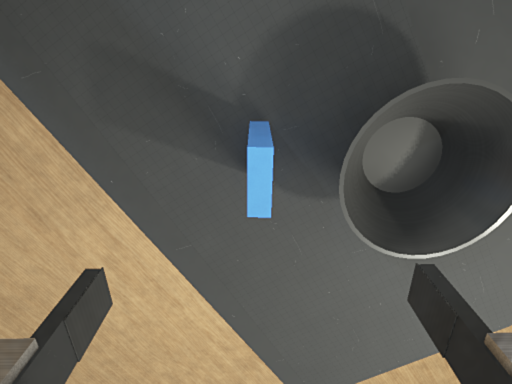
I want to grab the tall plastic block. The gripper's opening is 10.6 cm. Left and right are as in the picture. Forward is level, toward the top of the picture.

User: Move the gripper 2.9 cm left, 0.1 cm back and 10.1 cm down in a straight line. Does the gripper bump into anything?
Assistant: No.
